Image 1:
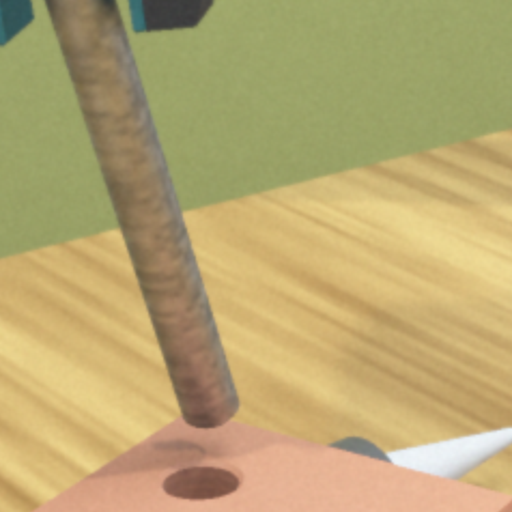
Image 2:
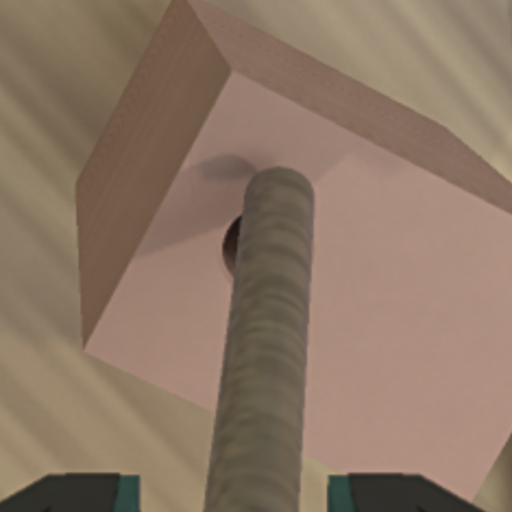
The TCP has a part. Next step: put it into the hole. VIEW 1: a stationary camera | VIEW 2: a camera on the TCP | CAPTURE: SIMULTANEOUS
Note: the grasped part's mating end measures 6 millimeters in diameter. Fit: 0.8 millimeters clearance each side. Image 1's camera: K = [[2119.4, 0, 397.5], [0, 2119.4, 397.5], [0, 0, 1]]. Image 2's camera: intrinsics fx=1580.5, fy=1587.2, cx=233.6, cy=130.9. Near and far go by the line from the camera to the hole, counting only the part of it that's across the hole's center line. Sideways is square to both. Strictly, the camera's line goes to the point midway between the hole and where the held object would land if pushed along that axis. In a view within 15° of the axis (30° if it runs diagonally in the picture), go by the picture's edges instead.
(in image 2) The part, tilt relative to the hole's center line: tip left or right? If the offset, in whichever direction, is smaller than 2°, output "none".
right
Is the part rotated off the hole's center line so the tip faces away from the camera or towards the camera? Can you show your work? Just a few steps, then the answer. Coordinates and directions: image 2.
Tip at (280, 194)
30 mm back along its center line: (260, 413)
If it were straight, that would be at (342, 305)
The difference has a component of 67.2 px away from the camera
At about 14.09 px/mm, that's 67.2 / 14.09 = 4.8 mm
Its rear end leans asin(4.8 / 30) = 9° that way, so its tip points towards the camera
Final answer: towards
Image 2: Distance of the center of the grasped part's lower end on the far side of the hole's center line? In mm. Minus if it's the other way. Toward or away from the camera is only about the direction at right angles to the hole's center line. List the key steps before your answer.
Image 2: tip at (280, 194), hole at (265, 250)
Image 1: tip at (212, 413), hole at (200, 479)
Let g be the gap along the axis, d the offset away from image 2's camera, and s the offset to the right in image 2
s ≈ 3.3 mm
In image 2 it looks -3.8 mm out along the axis: 0.31 g + 0.95 d - 0.04 s = -3.8
In image 1 it looks 6.6 mm out along the axis: 0.89 g - 0.44 d + 0.15 s = 6.6
Solving: g = 4.3 mm, d = -5.3 mm
Final answer: -5.3
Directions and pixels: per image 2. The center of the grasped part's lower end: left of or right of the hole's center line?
right
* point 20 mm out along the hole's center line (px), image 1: (193, 293)
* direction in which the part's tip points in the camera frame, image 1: [0.18, 0.75, 0.64]
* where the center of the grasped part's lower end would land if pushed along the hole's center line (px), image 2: (273, 181)
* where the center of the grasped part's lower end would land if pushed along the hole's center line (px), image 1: (213, 451)
